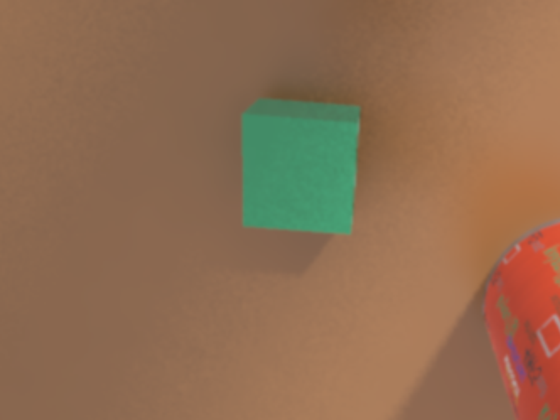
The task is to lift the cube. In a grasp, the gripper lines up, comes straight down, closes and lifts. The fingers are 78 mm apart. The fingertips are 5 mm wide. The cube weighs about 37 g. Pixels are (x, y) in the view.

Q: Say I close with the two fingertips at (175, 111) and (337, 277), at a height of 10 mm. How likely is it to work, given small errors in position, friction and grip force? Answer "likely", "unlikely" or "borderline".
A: unlikely
